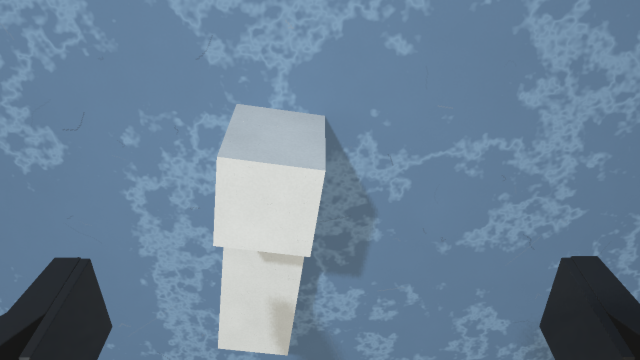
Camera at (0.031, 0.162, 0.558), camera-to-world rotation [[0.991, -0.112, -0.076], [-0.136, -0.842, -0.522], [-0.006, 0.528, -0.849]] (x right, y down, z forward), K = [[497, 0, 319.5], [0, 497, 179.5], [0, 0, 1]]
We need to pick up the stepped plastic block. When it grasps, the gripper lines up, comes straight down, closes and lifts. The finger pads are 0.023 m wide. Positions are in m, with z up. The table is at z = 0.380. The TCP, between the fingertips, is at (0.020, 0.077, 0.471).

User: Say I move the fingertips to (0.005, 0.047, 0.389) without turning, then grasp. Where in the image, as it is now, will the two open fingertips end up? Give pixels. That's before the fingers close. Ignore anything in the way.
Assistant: (169, 205) and (427, 205)

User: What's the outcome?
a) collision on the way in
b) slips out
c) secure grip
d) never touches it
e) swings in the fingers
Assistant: c

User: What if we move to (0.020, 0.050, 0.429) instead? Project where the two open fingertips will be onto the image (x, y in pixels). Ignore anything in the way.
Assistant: (178, 262) and (492, 262)

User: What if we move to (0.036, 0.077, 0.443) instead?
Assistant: (192, 218) and (569, 217)

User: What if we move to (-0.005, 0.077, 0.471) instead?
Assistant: (3, 303) and (441, 302)
